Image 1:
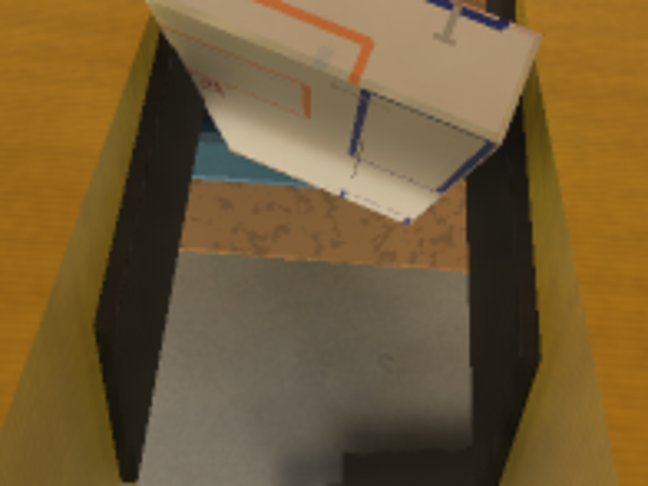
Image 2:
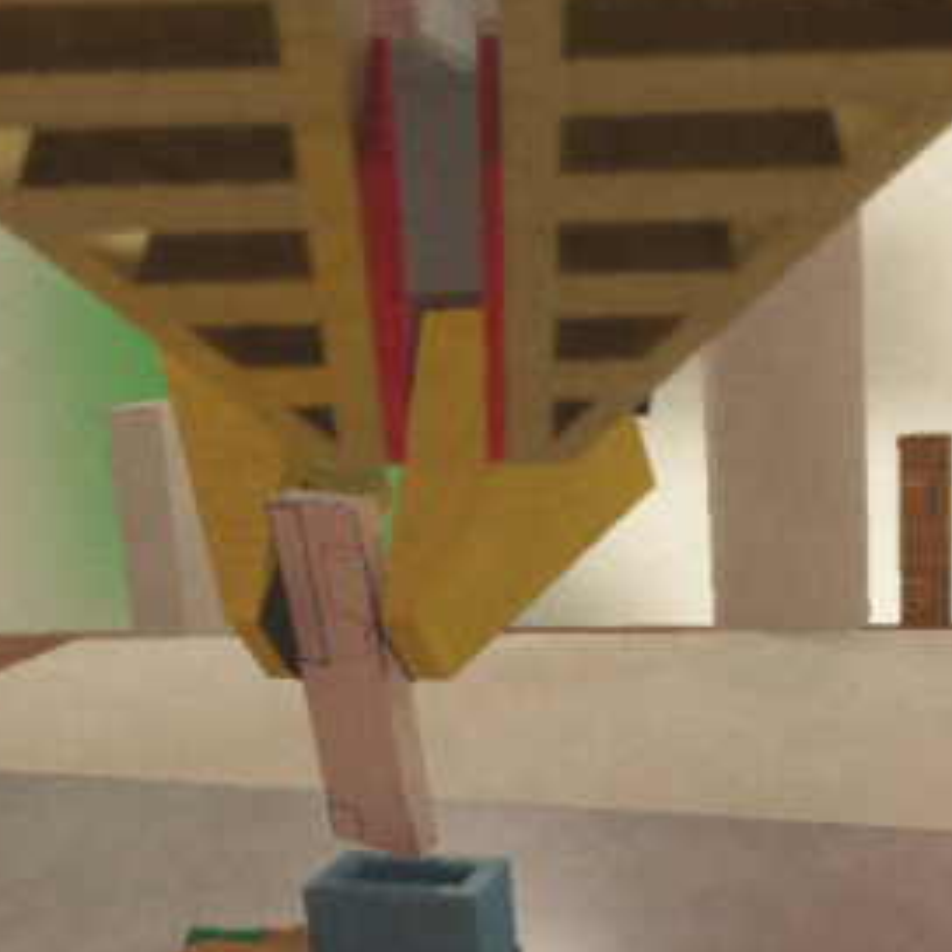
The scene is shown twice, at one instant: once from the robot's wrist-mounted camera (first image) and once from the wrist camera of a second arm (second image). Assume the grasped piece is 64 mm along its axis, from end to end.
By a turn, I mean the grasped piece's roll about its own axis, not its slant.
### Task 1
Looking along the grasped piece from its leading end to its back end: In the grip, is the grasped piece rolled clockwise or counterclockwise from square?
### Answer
counterclockwise

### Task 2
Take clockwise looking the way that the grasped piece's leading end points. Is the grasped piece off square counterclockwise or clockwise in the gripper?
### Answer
clockwise

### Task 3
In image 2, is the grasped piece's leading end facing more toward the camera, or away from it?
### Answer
away

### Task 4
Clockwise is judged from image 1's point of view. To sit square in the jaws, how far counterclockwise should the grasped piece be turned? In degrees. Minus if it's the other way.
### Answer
18
